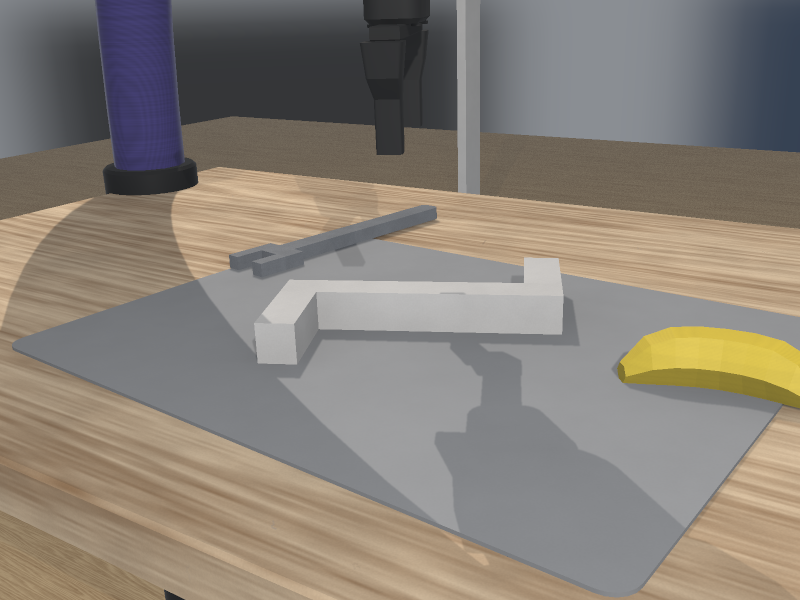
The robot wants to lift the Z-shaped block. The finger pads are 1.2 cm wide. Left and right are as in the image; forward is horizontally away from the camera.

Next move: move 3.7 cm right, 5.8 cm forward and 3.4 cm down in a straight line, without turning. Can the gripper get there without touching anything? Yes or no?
Yes
